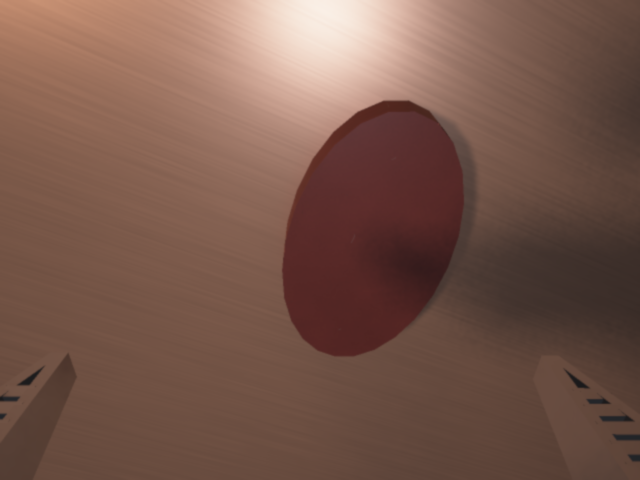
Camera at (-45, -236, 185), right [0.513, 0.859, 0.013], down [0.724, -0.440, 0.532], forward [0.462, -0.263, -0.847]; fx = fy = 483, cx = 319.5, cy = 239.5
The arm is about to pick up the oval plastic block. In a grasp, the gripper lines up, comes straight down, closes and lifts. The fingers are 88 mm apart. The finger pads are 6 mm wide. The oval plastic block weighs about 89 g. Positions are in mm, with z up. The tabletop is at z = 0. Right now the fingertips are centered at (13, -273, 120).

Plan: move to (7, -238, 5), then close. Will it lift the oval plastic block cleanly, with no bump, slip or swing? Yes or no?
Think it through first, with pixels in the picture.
Open fingertips: (261, 81) and (501, 86)
Their height above the table: 5 mm
Way in: clear.
Between the pads: nothing. They close 4 mm to the side of it.
Answer: No
